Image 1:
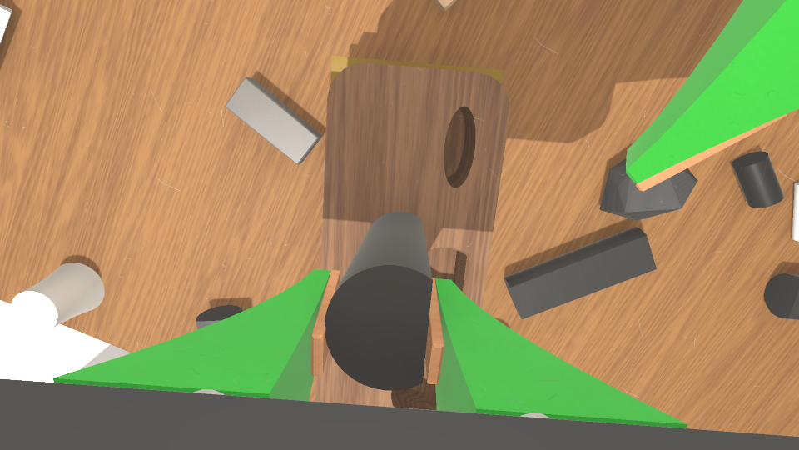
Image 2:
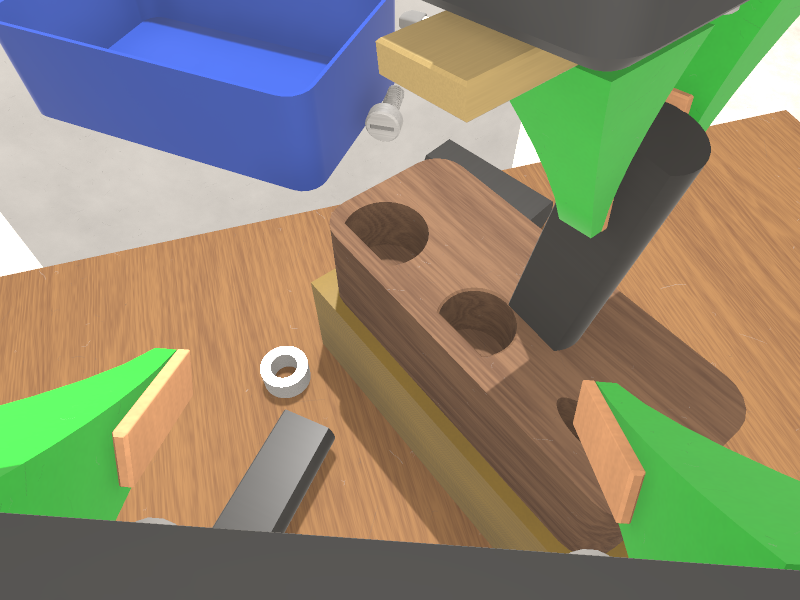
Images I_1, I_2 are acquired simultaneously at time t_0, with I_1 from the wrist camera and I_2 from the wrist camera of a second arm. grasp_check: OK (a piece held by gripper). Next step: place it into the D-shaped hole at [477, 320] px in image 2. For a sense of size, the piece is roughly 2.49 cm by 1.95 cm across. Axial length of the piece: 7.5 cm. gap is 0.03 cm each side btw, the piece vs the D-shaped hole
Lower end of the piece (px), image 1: x=399, y=246
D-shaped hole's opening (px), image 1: x=444, y=281
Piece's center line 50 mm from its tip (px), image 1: x=394, y=288
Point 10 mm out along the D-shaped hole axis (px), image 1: x=447, y=292
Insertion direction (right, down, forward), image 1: [0.01, -0.26, 0.97]
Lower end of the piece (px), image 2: x=545, y=316
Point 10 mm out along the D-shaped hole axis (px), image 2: x=481, y=302
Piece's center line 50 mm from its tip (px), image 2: x=606, y=211
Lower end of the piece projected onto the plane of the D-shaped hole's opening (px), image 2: x=544, y=318
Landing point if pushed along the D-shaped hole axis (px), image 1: x=399, y=244

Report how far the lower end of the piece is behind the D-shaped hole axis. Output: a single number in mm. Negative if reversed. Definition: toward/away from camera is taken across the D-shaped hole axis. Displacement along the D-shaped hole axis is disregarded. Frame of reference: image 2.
+7.8

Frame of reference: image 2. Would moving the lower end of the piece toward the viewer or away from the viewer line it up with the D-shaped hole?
Toward

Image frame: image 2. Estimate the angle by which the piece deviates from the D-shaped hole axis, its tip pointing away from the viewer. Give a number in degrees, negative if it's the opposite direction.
+1.3

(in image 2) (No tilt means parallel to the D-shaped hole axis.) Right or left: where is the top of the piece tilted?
right

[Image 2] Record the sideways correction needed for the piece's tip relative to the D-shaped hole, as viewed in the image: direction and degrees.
Right, 6.0°

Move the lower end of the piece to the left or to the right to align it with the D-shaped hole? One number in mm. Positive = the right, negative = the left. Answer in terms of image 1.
+13.9
